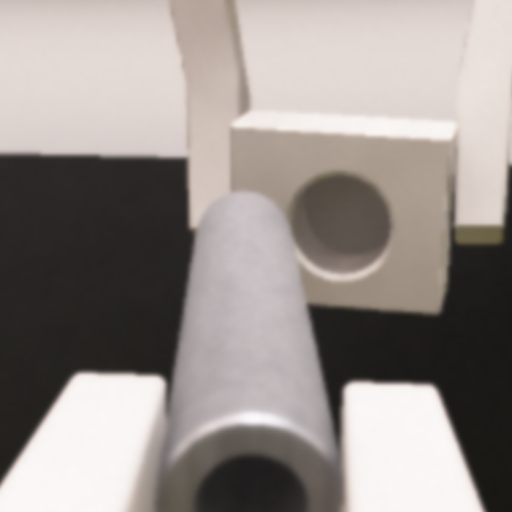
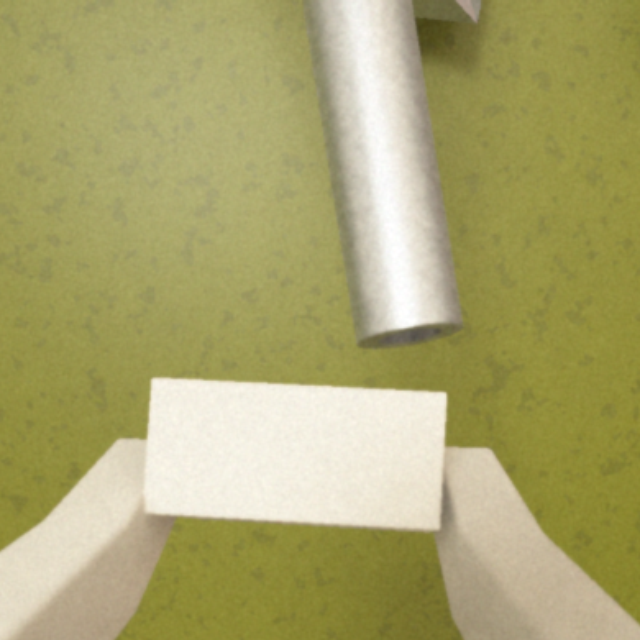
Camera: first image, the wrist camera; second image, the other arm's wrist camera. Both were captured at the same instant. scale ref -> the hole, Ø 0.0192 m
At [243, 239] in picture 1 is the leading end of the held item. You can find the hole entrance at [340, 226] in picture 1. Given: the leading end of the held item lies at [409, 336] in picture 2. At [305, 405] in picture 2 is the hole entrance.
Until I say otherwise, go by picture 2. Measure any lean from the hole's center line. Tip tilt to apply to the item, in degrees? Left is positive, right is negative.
+12°

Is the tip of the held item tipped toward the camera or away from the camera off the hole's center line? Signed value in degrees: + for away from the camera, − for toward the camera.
3

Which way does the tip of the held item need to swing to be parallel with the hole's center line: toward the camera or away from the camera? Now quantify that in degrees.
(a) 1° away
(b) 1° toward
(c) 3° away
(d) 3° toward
d
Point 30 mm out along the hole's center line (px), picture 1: [314, 266]
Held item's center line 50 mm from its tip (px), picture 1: [245, 299]
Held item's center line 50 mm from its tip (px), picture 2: [361, 31]
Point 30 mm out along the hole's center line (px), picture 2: [317, 223]
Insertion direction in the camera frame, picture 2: [-0.06, 1.00, -0.06]
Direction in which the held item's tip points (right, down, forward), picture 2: [0.16, 0.99, 0.00]
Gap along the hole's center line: 12.2 mm
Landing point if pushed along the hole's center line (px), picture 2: [405, 411]
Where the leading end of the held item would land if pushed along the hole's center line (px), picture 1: [257, 224]
